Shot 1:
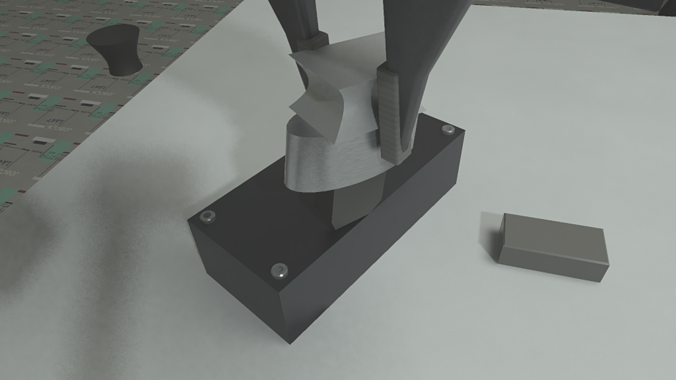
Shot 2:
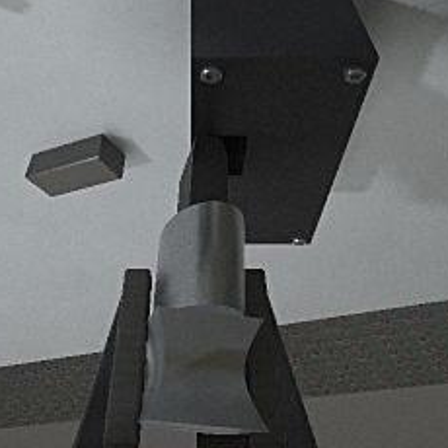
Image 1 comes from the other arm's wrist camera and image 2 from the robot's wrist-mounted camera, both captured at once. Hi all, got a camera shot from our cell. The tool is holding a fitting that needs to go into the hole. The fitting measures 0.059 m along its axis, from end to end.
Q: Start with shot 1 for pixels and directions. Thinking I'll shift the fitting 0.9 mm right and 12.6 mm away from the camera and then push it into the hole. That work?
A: No. Swing the fitting's rear end 6° left, pivoting on its tip. Turn it 12° counterclockwise, as seen from its rear end. Then make that move, and slide it straight in.
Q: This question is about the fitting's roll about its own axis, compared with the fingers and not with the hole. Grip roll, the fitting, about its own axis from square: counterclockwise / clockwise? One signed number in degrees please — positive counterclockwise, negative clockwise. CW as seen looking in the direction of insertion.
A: -11
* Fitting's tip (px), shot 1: (347, 215)
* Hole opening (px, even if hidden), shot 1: (348, 196)
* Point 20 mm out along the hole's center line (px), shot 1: (347, 154)
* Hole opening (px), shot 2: (227, 157)
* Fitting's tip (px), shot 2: (203, 148)
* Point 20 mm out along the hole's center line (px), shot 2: (231, 222)
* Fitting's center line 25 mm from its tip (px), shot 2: (199, 240)
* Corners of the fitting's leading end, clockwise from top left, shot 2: (197, 134), (220, 138), (209, 161), (187, 157)
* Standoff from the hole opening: 2.8 mm
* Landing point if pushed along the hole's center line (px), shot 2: (203, 139)
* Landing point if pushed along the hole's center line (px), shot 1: (347, 221)
